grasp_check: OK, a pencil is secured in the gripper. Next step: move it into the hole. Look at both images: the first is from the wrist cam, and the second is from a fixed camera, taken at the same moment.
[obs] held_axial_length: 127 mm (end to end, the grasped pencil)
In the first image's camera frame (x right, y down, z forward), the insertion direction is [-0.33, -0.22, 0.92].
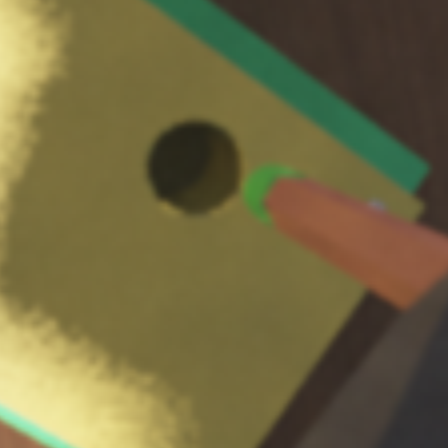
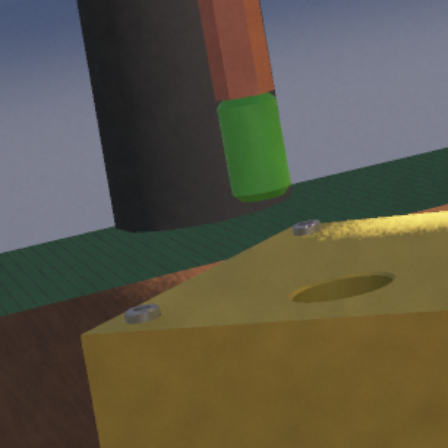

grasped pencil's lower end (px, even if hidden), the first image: (270, 192)
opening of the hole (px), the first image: (196, 168)
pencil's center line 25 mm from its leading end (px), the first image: (316, 216)
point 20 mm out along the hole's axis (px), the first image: (222, 183)
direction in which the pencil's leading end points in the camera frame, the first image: [-0.33, -0.22, 0.92]
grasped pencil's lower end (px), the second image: (263, 196)
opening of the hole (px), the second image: (342, 286)
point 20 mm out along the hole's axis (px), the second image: (313, 125)
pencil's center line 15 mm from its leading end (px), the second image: (241, 76)
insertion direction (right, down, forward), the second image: [0.17, 0.98, 0.00]
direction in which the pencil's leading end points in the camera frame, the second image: [0.17, 0.98, 0.00]
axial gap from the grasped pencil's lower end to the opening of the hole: 12.4 mm
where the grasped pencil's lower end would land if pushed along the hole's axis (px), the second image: (281, 296)
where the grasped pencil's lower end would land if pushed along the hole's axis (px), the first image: (251, 182)
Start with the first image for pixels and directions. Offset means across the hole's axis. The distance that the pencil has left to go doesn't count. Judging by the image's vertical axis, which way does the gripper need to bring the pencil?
Up
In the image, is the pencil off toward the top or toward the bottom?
Bottom
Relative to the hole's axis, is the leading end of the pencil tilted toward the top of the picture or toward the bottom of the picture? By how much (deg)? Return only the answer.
0 deg
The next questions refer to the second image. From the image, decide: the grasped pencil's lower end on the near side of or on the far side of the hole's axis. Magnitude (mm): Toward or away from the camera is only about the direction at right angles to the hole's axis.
1.3 mm to the far side
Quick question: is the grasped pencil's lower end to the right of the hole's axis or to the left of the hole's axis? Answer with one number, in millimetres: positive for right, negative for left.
-7.5
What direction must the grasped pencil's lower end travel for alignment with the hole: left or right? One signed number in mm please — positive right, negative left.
7.5
